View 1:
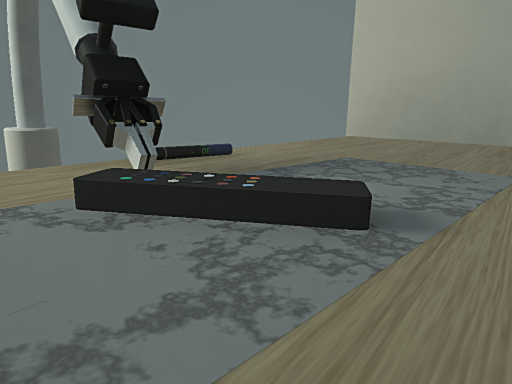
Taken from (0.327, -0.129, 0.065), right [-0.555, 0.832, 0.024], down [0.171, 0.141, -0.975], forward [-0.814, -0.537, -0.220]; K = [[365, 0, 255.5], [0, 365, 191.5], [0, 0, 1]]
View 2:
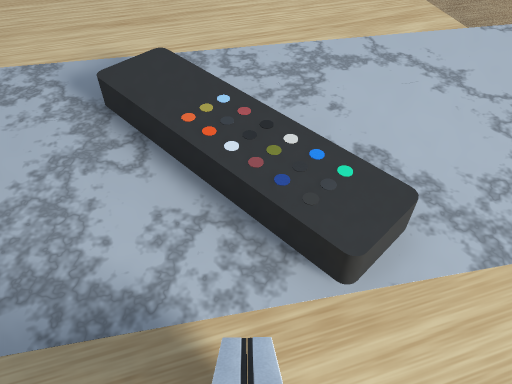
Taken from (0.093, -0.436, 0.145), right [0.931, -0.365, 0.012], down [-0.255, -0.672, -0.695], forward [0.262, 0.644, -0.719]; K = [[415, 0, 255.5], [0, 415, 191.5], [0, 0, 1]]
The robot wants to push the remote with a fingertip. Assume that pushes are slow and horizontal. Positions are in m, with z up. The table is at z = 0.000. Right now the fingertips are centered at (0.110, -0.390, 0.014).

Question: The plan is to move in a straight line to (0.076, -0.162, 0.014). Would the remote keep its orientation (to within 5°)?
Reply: Yes.

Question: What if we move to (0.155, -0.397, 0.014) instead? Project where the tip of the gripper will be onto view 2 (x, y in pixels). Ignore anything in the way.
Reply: (383, 339)

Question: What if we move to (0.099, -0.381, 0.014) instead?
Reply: (205, 356)

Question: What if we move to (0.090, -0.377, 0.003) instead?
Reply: (179, 369)
